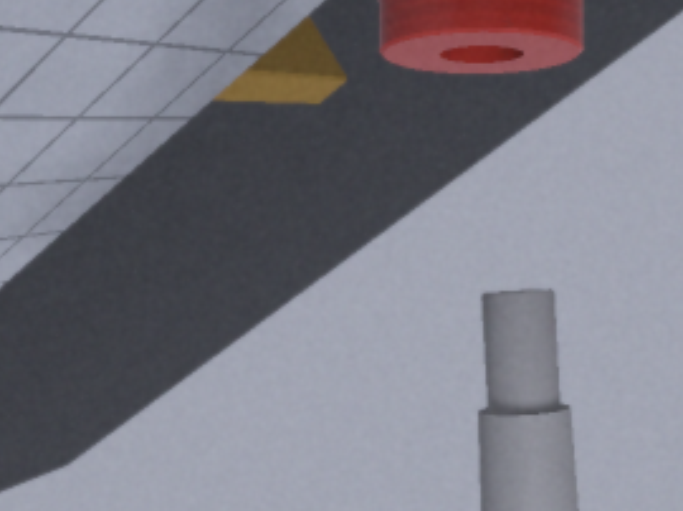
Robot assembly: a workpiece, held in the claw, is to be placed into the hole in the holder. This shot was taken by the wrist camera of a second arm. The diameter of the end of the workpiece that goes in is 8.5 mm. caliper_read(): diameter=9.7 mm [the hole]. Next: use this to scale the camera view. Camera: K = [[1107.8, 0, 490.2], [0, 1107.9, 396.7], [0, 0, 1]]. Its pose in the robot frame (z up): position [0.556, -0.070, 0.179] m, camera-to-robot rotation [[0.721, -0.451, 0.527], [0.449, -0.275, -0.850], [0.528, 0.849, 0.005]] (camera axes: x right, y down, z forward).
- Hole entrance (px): (481, 54)
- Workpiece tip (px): (517, 291)
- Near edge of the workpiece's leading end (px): (518, 291)
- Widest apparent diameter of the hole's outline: 84 px
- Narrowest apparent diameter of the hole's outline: 18 px
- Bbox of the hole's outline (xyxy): [439, 45, 523, 63]
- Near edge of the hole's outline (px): (480, 45)
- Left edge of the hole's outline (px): (439, 55)
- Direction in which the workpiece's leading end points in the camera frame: [-0.06, -0.99, -0.12]
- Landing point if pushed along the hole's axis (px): (514, 50)
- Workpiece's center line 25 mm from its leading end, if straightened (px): (520, 504)
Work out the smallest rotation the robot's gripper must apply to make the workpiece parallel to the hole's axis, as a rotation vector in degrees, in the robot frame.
[1, -3, -1]
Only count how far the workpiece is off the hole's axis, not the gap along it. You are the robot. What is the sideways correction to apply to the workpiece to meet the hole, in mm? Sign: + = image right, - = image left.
-3.8 mm
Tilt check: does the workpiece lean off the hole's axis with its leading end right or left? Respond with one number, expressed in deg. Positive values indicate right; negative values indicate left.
-3
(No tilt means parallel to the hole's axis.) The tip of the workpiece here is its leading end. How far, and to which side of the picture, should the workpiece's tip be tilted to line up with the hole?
3° to the right
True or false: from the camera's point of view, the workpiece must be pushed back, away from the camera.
True
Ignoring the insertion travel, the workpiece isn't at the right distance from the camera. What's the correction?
Move it farther from the camera.
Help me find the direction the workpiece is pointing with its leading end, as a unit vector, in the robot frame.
[0.34, 0.34, -0.87]
